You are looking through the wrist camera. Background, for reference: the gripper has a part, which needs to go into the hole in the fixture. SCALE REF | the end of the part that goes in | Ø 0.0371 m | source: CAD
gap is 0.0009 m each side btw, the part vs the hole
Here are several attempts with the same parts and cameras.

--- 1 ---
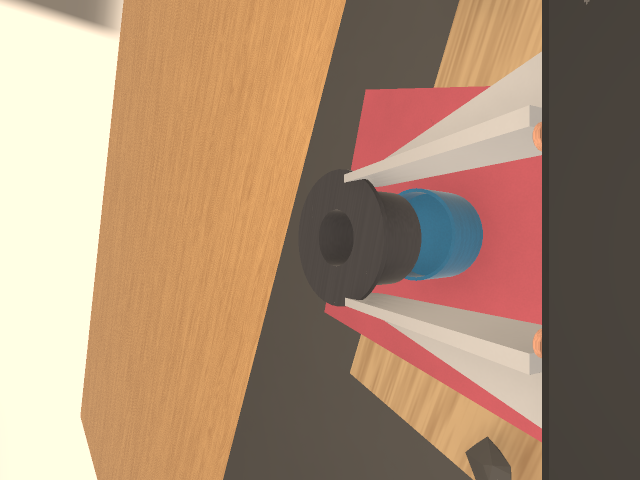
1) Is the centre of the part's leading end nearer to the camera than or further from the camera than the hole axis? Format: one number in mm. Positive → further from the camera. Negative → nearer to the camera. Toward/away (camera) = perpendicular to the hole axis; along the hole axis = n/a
-4
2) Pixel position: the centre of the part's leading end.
(385, 238)
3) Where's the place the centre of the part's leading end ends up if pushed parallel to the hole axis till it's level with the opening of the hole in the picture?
(420, 238)

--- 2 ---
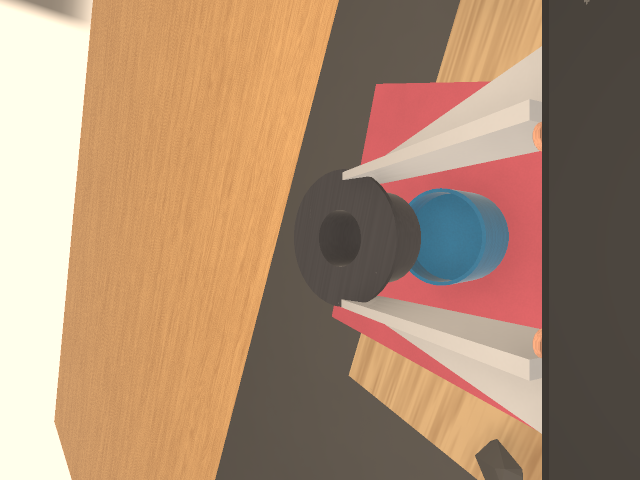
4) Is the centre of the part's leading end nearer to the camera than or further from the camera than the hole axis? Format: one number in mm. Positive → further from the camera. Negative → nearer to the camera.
12
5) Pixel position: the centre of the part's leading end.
(381, 237)
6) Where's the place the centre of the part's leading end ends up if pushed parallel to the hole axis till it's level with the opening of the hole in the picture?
(412, 237)

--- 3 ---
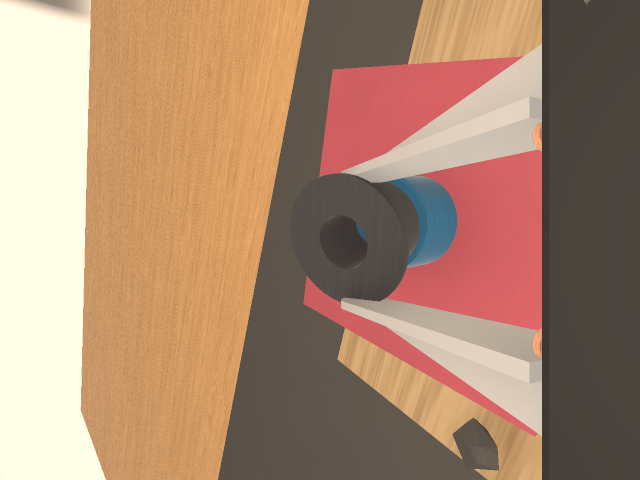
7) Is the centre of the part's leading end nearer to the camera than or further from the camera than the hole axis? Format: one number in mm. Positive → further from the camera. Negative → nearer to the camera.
-3
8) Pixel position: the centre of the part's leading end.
(377, 223)
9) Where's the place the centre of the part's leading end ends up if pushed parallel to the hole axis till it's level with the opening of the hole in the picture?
(390, 223)

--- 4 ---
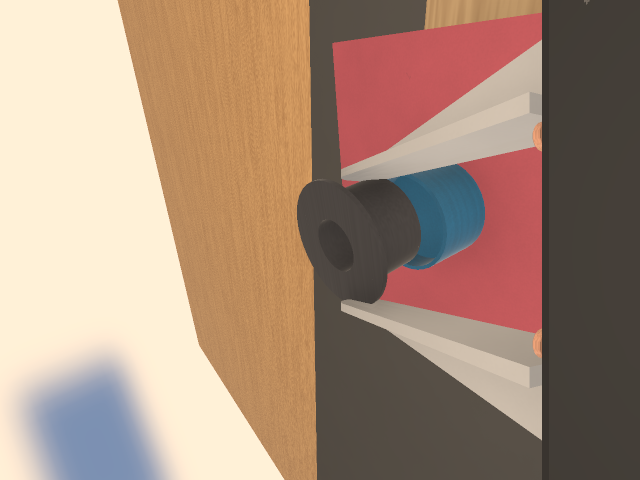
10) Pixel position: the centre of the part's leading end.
(385, 221)
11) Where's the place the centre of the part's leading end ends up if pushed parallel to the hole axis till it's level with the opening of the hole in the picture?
(401, 214)

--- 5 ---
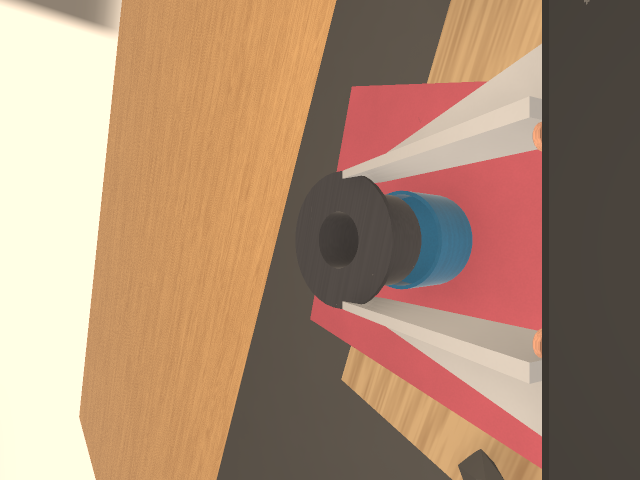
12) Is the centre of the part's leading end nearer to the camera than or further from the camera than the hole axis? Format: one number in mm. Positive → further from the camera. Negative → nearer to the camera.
0
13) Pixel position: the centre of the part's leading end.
(382, 239)
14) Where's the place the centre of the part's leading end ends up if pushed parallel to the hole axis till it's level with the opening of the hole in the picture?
(397, 239)

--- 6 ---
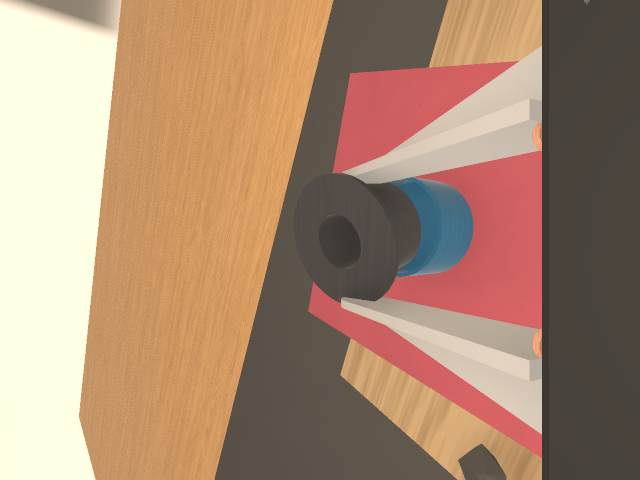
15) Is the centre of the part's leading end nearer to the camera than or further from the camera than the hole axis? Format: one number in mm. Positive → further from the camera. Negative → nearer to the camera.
3
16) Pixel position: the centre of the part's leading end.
(381, 225)
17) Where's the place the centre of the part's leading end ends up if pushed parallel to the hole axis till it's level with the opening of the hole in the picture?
(392, 226)

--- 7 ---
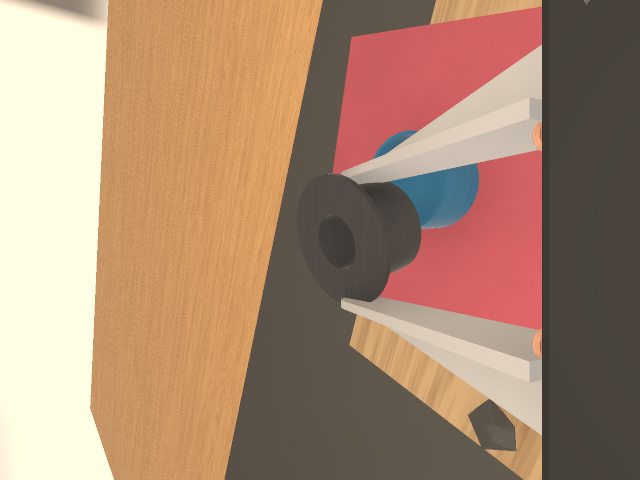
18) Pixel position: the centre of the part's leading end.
(384, 225)
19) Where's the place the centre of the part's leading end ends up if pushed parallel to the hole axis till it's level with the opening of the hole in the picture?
(405, 224)

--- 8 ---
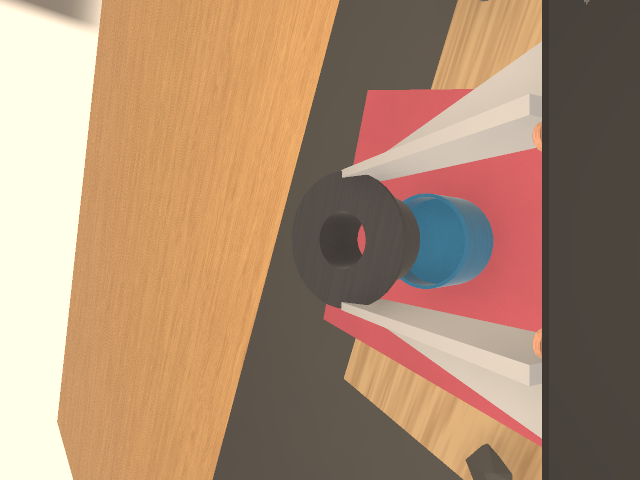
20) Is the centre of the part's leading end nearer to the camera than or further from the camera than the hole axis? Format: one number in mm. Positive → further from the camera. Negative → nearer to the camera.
7
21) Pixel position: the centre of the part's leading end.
(378, 239)
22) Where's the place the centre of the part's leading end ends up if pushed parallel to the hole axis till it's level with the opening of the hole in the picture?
(408, 239)
